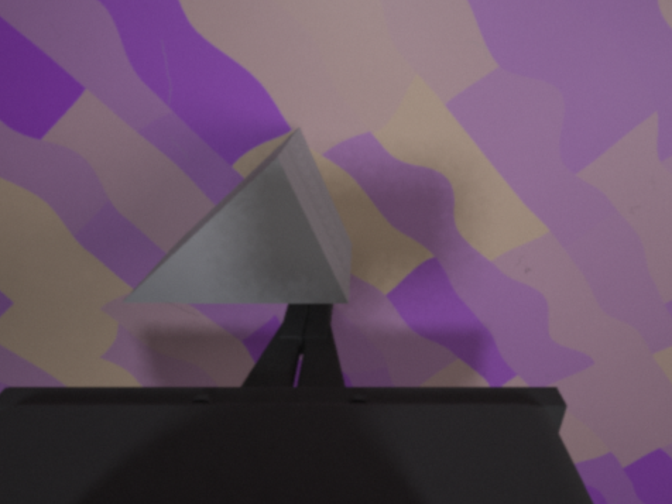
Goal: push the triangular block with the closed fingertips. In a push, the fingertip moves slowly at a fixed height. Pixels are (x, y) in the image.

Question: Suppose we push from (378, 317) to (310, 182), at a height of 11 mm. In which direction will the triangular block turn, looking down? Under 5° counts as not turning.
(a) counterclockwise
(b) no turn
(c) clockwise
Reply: a
